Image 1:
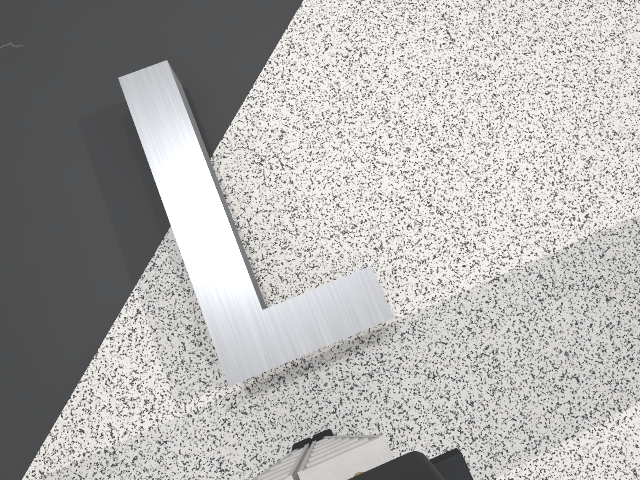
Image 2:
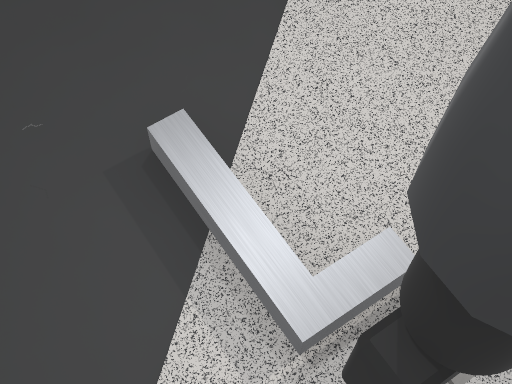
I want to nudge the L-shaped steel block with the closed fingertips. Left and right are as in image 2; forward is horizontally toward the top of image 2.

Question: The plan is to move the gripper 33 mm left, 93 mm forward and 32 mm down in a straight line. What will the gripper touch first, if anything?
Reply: The table
